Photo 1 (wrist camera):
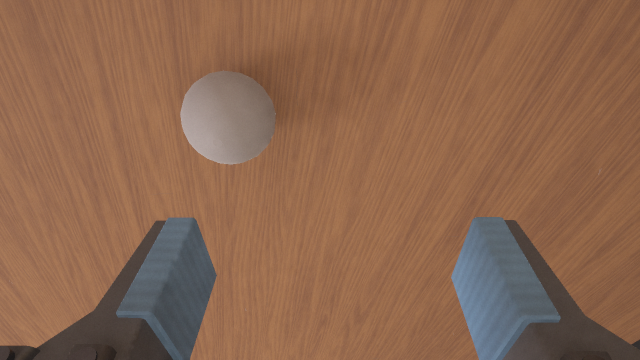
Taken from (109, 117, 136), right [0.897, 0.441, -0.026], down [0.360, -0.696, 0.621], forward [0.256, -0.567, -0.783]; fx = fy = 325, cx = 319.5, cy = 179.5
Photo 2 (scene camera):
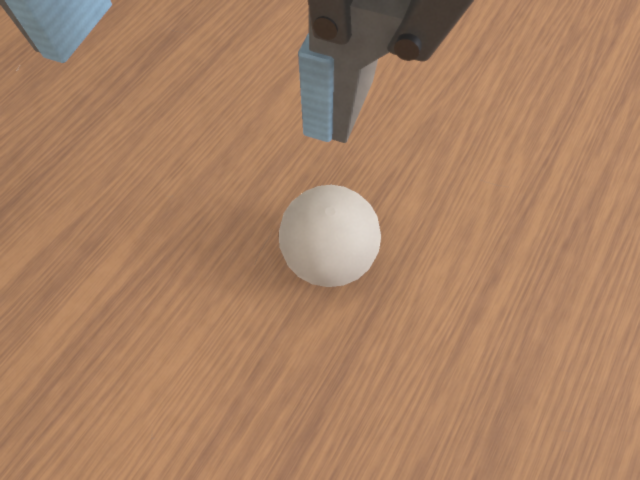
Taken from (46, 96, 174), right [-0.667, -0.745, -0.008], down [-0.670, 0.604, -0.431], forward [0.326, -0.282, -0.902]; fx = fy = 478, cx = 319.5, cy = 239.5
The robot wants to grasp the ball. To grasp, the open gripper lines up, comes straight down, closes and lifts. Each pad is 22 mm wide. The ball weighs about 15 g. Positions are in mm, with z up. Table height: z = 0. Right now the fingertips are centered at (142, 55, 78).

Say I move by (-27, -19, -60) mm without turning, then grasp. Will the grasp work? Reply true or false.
true

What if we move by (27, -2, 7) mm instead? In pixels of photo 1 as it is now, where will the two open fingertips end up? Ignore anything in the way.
(292, 300) and (541, 302)

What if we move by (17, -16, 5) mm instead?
(243, 309) and (473, 311)

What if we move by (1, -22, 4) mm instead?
(190, 302) and (418, 304)
